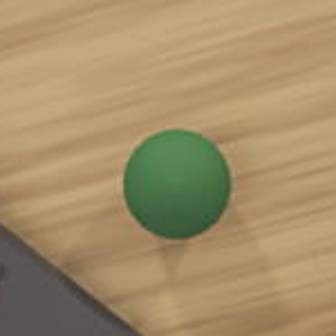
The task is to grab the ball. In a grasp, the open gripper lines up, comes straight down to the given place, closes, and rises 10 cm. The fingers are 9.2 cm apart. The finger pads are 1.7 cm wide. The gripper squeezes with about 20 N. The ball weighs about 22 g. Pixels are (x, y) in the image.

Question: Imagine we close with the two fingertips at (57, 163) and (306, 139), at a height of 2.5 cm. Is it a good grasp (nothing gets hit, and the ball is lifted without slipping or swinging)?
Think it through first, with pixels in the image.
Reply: Way in: clear.
The fingers overlap it by 1.6 cm from their tips.
Width at the pads: 3.8 cm
Once gripped, the pads press on it about 20° from head-on.
Weight: about 22 g
Center of mass: (177, 185), 1.1 cm horizontally from the middle of where it's gripped
The pads can hold that.
Answer: Yes.
